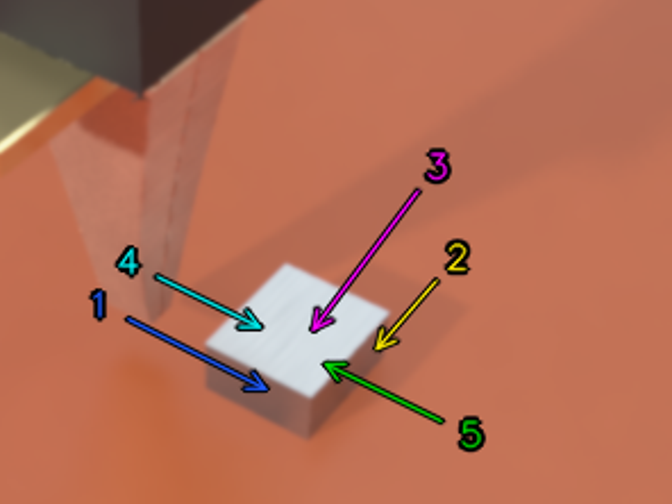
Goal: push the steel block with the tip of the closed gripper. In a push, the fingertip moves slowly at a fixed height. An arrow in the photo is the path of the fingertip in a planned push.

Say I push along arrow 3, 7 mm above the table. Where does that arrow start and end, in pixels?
From (417, 191) to (313, 329)

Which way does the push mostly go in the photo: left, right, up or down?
down

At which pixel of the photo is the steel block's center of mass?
(296, 350)

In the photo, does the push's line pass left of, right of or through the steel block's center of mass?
Through it

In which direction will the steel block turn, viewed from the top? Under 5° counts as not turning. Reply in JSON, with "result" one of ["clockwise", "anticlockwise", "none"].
{"result": "none"}
